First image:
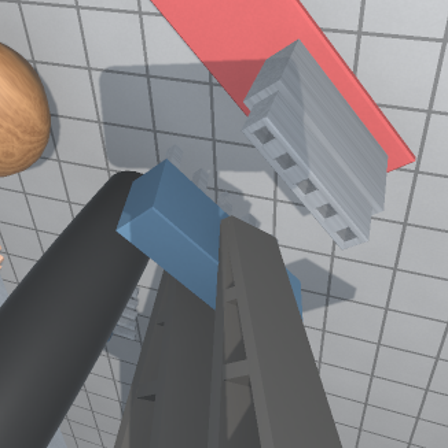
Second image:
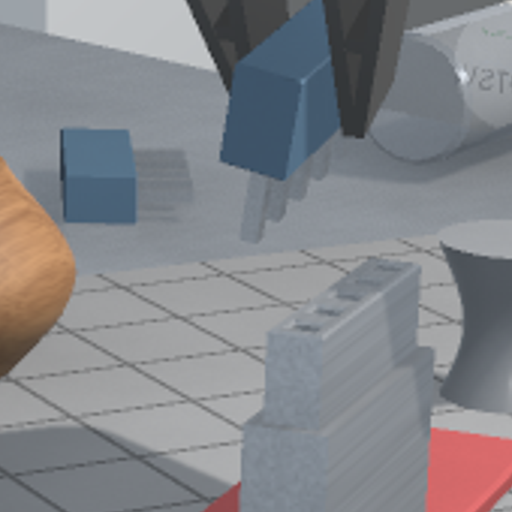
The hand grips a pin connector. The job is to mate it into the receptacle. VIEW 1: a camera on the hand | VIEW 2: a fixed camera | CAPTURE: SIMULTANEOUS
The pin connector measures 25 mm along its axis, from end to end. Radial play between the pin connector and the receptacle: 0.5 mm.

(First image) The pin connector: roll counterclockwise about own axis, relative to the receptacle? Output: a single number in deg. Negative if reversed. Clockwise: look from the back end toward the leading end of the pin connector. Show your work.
Across its leading end, its midline runs from (171, 146) to (273, 242)
Matched to the receptacle, that would run from (171, 146) to (273, 242)
So it's rolled about 0°
Answer: 0
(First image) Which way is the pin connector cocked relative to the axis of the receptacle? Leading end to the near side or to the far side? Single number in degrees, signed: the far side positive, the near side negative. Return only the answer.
+4
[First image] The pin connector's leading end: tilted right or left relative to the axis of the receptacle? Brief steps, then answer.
Leading end at (225, 196)
20 mm back along its center line: (217, 267)
If it were straight, that would be at (194, 264)
The difference has a component of 23.0 px right
At about 5.31 px/mm, that's 23.0 / 5.31 = 4.3 mm
Its back end leans asin(4.3 / 20) = 12° that way, so its leading end points left
Answer: Left
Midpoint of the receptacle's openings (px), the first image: (306, 188)
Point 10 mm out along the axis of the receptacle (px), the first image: (298, 217)
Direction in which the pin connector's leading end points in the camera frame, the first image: [0.07, -0.53, 0.84]
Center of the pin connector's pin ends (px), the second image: (294, 196)
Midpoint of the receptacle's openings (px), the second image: (347, 295)
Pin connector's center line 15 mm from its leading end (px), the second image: (313, 92)
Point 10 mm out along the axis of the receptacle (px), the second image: (350, 219)
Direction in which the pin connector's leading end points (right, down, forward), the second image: [-0.13, 0.85, 0.51]
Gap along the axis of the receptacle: 9.3 mm
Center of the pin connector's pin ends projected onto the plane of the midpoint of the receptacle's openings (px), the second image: (291, 263)
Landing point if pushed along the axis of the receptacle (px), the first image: (237, 171)
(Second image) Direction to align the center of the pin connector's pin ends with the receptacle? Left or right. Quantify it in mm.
7.4 mm right
